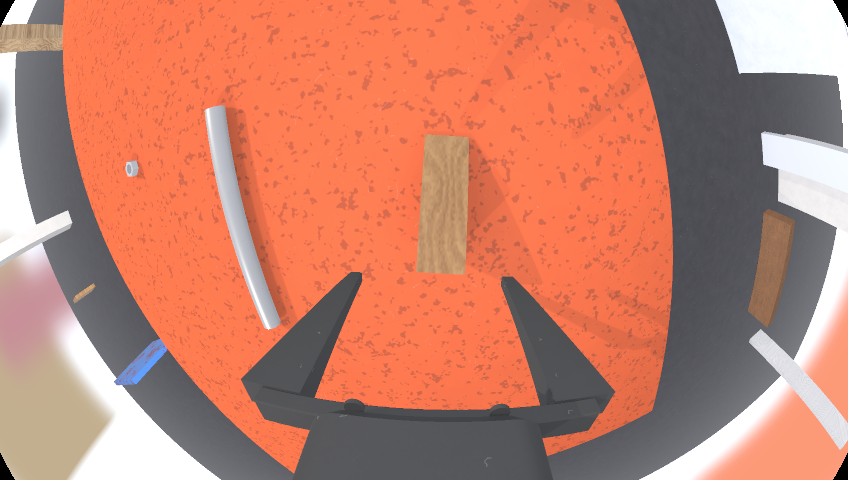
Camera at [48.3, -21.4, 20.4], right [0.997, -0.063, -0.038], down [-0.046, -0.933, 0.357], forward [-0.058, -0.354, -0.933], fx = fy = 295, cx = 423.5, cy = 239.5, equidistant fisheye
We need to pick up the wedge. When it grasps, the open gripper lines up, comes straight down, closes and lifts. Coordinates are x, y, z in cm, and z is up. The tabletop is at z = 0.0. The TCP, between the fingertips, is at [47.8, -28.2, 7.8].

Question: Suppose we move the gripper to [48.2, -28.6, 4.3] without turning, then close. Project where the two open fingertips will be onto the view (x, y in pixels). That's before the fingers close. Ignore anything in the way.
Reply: [382, 254] and [496, 257]

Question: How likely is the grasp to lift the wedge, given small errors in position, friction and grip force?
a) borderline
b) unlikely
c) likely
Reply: b

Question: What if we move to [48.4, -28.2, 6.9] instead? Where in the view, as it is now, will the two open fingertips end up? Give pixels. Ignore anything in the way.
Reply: [377, 268] and [509, 272]

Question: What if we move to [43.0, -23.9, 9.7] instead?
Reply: [238, 210] and [389, 210]

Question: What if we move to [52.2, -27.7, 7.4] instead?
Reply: [451, 260] and [579, 262]

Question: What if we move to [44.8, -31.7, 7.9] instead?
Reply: [321, 331] and [443, 340]
